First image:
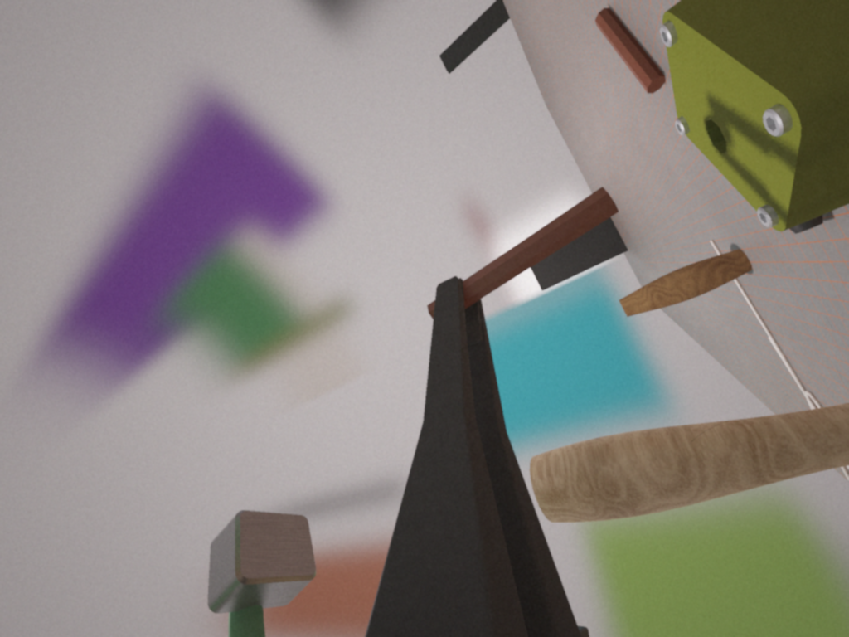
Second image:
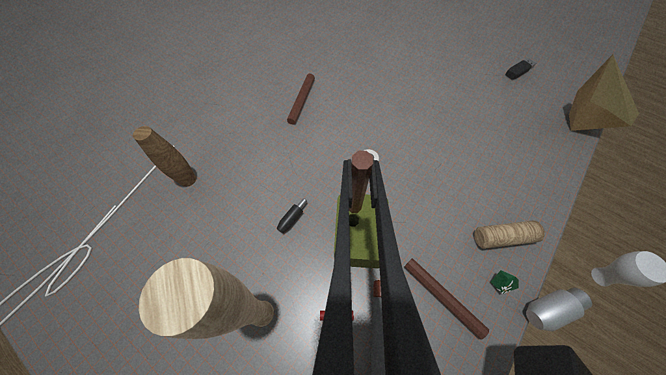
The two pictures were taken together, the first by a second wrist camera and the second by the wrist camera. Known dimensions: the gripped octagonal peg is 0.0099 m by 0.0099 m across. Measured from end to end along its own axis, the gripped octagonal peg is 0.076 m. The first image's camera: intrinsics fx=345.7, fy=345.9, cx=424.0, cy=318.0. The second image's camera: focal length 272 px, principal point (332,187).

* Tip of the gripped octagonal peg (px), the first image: (609,199)
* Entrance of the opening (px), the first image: (715,137)
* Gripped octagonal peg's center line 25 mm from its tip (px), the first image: (542,243)
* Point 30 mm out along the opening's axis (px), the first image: (609,196)
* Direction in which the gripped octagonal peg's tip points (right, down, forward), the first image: [0.76, -0.50, -0.42]
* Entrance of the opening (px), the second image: (352,220)
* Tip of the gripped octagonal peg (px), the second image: (354,206)
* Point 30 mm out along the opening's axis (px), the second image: (354,205)
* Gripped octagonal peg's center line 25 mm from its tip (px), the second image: (356,195)
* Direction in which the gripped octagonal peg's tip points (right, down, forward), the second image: [0.02, 0.36, 0.93]
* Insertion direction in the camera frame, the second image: [0.01, 0.46, 0.89]
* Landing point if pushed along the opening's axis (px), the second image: (352,221)
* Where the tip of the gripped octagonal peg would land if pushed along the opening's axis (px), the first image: (717,140)
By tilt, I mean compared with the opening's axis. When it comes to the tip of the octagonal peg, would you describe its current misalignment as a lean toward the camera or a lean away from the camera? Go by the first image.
Away
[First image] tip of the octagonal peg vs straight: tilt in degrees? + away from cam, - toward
+4°
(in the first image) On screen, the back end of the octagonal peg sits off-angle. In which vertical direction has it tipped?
Down
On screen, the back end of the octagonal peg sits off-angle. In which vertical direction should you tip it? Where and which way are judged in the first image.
Up
